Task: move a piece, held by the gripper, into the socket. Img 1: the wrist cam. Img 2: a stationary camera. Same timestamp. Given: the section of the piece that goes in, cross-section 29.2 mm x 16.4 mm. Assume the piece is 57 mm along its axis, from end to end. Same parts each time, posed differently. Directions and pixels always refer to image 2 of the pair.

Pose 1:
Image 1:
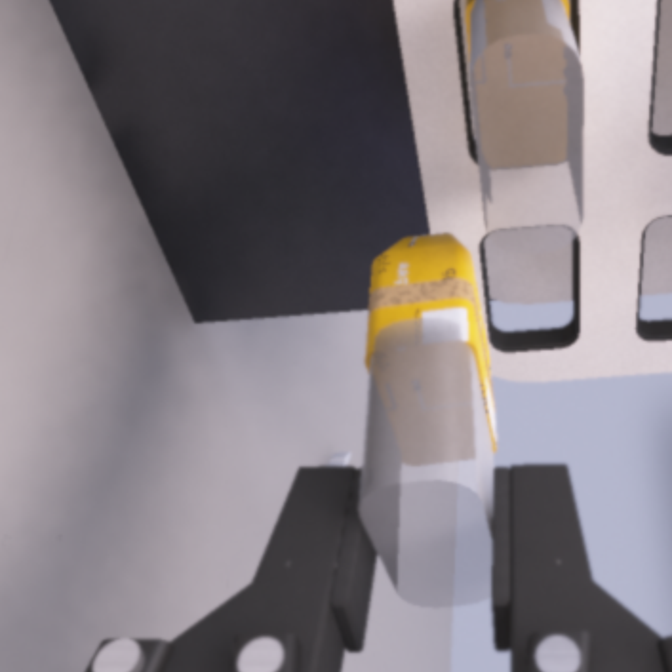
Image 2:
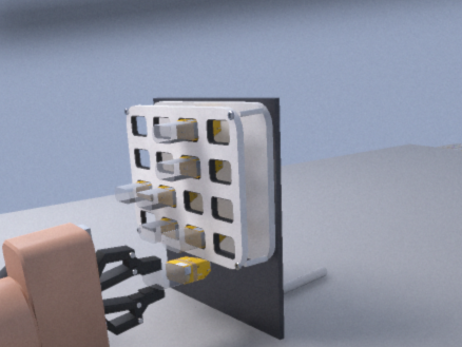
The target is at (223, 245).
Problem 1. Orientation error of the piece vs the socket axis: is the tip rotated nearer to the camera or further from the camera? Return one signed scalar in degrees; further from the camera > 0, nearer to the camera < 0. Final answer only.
4.9
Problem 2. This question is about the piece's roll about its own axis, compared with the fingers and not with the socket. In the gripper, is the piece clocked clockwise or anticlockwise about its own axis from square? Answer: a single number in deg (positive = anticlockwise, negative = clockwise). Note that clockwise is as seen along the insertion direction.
5.1
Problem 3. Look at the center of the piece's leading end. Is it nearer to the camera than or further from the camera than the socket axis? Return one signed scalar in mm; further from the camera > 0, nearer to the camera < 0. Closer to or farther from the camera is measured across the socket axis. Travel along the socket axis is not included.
21
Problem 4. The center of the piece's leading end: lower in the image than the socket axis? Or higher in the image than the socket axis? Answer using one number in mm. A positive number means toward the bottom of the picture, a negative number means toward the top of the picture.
12
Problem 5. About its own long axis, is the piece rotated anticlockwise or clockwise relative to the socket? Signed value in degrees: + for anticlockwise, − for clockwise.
2.6
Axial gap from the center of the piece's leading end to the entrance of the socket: 12 mm

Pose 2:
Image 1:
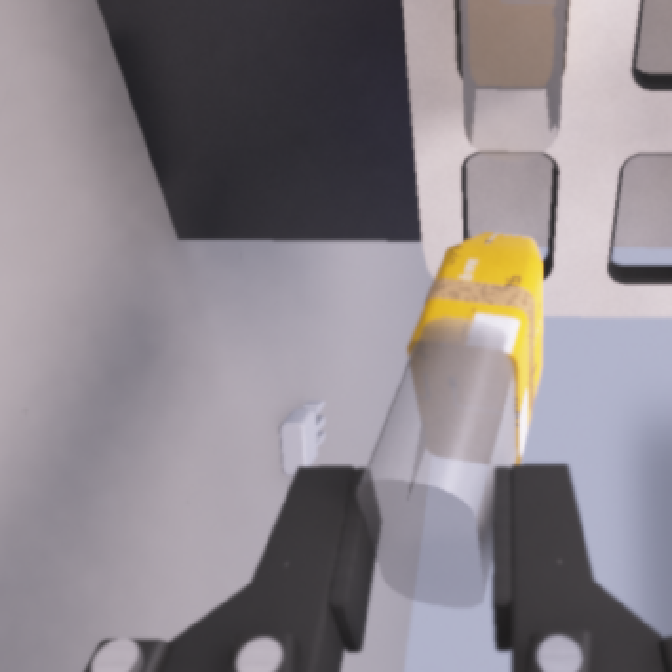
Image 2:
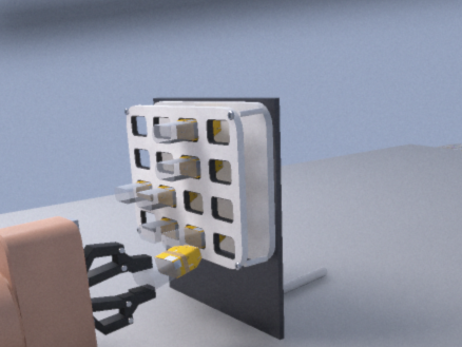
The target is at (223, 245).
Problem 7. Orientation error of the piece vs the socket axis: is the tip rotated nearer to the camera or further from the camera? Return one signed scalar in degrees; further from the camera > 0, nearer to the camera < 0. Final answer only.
1.3
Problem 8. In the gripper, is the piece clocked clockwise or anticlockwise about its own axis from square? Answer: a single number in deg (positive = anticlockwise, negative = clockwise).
0.5
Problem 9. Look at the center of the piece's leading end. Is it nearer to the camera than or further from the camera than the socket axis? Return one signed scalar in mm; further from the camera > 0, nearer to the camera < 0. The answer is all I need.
6
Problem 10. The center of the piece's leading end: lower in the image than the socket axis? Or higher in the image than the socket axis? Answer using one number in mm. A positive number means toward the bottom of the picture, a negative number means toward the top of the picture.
-2
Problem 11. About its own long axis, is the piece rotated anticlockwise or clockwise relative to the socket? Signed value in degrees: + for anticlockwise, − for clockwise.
1.5
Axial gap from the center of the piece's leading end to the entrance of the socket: 27 mm

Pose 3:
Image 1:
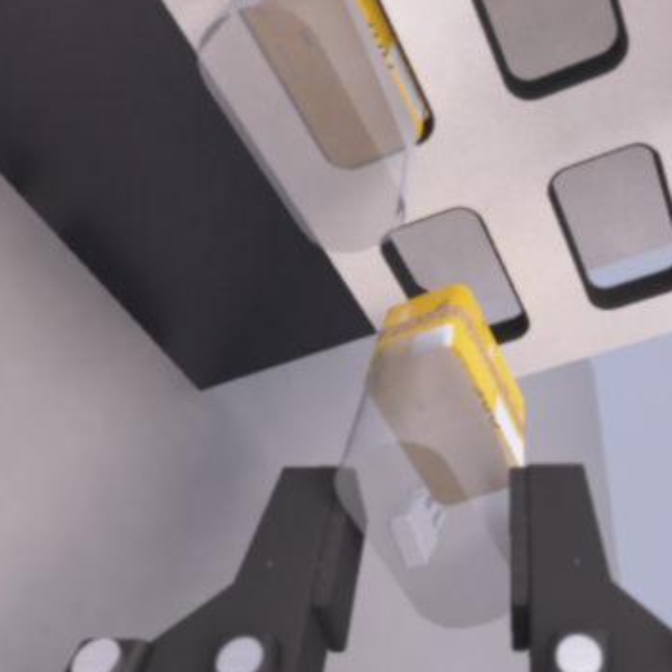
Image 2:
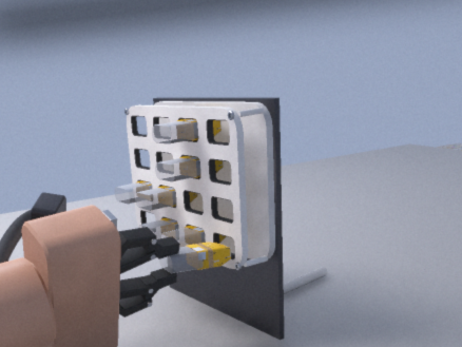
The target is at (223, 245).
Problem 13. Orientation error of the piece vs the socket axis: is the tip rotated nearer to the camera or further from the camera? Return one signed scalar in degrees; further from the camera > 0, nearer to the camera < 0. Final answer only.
-9.5
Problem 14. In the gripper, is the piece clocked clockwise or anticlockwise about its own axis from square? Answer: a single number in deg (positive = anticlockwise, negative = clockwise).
21.7
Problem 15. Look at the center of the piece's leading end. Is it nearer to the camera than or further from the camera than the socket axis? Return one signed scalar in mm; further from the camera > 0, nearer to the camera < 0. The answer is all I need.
-7
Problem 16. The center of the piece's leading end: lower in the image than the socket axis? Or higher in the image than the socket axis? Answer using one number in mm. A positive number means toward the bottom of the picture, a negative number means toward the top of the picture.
6
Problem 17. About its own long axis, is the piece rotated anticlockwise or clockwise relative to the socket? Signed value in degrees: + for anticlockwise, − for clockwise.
1.6
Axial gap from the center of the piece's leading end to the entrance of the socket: 3 mm

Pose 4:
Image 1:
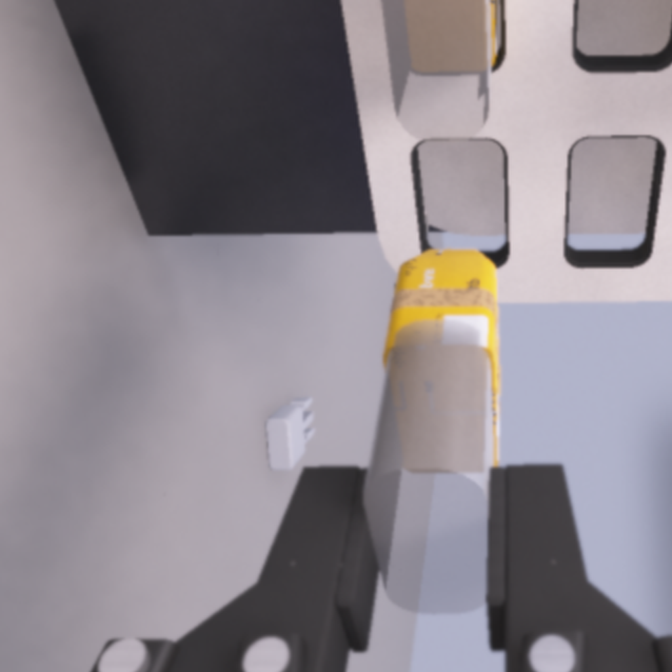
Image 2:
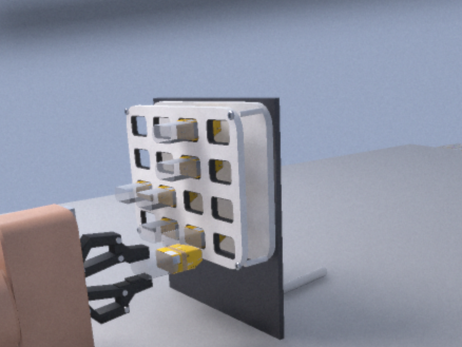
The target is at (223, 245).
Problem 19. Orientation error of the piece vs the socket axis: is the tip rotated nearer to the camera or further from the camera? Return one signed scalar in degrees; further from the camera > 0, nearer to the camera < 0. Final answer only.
0.0
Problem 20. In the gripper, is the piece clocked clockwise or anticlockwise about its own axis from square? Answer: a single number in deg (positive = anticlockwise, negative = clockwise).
0.0
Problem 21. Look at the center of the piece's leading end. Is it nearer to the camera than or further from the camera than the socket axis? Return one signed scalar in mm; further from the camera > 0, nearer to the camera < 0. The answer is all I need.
0
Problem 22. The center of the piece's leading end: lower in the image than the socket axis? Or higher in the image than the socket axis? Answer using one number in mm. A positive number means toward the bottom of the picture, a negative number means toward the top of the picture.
0
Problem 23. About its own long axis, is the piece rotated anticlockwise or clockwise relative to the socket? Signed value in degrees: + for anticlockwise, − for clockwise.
0.0
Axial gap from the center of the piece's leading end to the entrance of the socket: 29 mm

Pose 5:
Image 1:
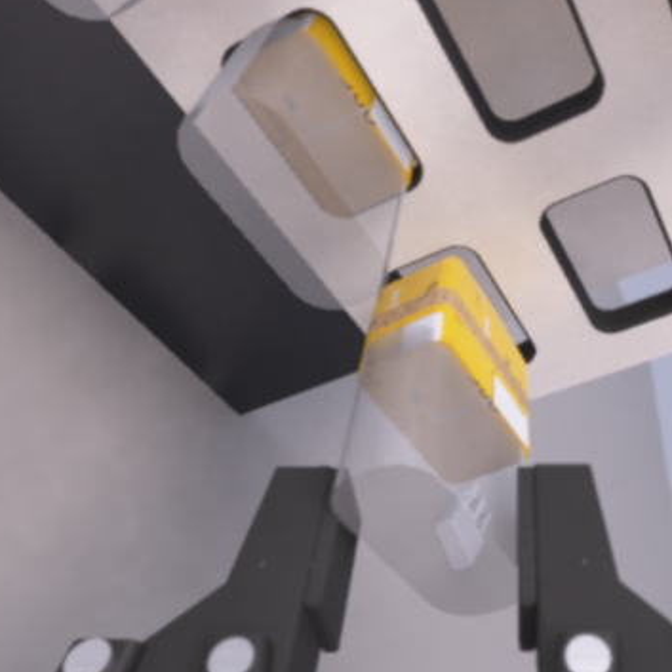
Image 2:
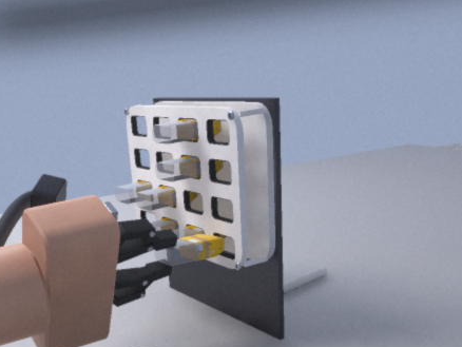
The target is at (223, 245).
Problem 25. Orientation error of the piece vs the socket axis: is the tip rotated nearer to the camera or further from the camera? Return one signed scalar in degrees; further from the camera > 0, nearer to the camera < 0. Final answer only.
-2.1
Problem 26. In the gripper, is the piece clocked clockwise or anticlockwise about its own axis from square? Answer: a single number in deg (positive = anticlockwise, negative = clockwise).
26.9
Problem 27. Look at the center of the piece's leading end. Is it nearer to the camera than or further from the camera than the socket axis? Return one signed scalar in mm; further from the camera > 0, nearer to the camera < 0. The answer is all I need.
5
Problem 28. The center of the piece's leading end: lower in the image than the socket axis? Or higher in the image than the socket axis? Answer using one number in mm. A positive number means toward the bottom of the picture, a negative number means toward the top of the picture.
-4
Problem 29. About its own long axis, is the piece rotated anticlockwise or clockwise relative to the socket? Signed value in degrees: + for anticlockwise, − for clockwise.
1.9
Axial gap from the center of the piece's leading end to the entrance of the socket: 1 mm

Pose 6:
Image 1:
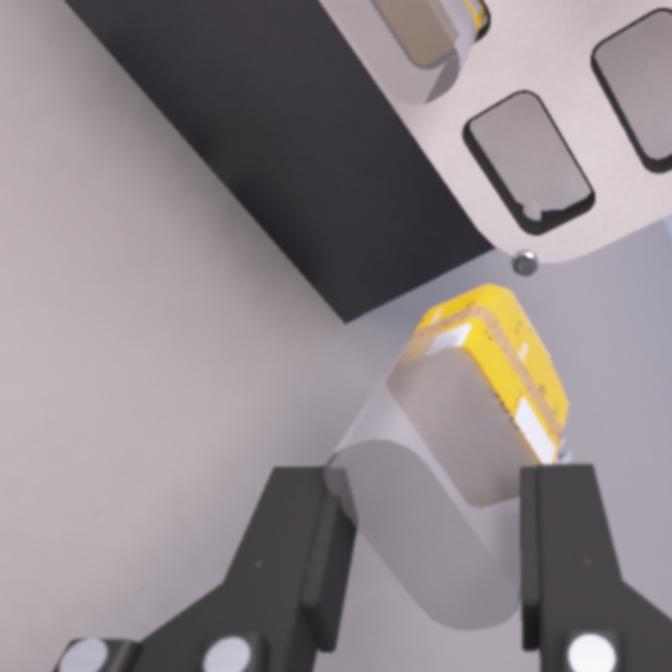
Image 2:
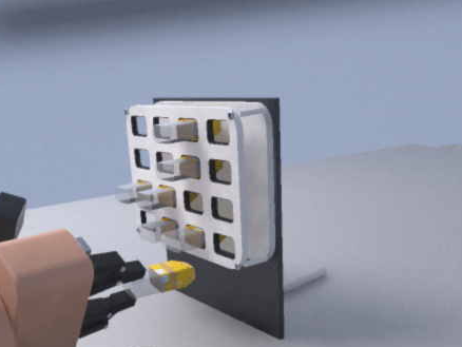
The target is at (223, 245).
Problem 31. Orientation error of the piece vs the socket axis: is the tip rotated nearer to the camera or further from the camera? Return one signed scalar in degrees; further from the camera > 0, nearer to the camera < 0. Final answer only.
-9.1
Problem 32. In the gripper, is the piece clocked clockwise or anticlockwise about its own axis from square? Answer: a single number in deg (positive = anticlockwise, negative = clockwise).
28.9
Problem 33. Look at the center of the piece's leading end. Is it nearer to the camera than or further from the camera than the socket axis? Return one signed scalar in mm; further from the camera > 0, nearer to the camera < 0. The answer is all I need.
-9
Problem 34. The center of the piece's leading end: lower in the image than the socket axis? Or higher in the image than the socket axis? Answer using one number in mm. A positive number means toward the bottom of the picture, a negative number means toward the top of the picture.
13
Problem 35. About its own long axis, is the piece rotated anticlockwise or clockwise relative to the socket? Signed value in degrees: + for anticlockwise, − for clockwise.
-1.0
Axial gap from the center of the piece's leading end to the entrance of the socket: 44 mm
